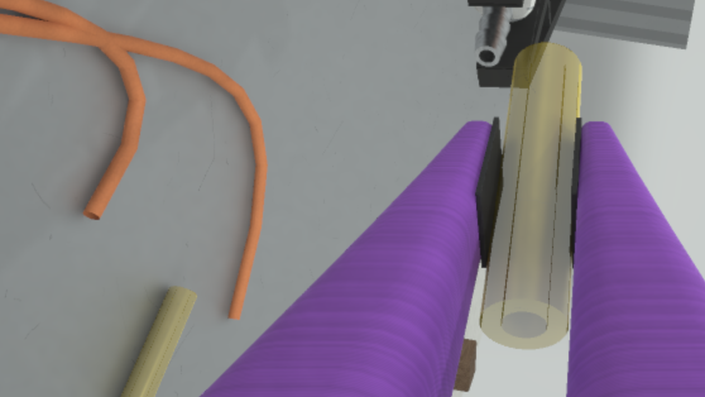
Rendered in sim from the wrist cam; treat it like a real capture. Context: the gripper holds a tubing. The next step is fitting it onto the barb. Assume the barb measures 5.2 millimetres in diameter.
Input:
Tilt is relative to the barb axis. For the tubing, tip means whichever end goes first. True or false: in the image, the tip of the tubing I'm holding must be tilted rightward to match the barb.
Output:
True
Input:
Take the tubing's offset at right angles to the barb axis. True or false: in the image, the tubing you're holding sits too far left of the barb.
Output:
False
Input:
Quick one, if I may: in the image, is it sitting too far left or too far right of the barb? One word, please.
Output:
right
